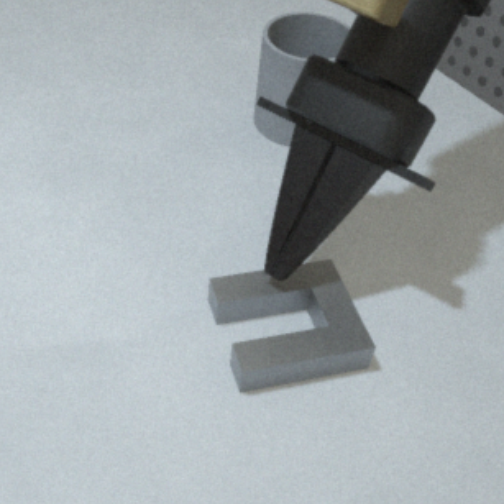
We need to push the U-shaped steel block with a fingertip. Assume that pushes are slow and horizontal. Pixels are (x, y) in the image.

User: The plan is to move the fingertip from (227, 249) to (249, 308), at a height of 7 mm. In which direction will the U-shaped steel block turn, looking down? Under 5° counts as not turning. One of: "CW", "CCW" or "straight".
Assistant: CCW
